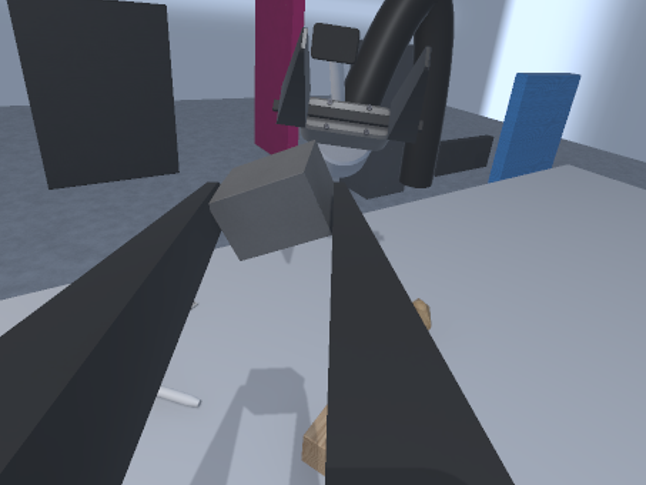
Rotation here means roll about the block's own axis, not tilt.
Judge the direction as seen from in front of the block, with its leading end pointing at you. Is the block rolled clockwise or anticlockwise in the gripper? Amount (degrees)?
Clockwise, 21 degrees

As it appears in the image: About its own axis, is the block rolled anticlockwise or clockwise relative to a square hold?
Anticlockwise

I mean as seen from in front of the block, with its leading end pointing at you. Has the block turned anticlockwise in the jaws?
No

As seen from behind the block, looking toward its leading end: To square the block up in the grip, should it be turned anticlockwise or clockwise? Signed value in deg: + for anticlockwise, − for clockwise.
-21
